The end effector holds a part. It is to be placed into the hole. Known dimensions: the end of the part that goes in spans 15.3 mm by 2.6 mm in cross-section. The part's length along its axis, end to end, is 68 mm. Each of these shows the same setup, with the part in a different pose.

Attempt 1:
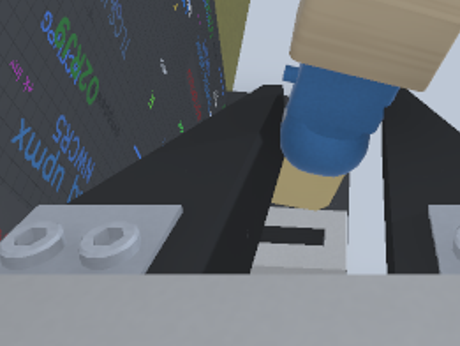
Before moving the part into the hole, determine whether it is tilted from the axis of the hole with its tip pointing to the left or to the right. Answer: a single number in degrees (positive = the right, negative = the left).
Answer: -9.8

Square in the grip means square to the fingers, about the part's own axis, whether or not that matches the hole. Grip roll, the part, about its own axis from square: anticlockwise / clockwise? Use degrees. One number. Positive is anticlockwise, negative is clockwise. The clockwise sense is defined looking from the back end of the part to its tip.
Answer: -0.6

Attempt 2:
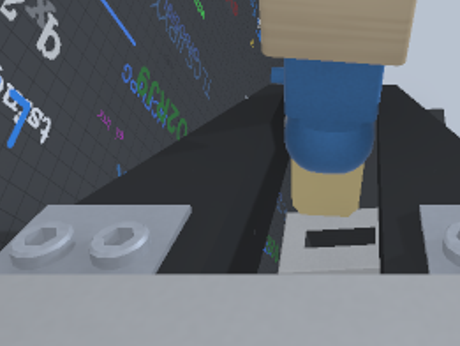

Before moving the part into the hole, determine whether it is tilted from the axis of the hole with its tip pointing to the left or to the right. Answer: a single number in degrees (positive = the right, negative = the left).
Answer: -10.8

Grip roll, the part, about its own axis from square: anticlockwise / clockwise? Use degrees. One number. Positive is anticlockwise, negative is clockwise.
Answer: 0.0

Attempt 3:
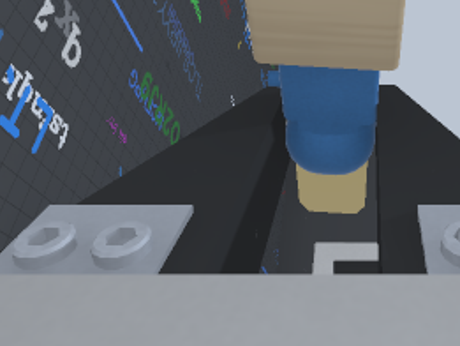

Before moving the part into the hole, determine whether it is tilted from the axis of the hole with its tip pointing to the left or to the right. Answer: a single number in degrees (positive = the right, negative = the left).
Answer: -1.6

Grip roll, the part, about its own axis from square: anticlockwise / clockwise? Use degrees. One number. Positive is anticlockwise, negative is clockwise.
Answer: -2.6
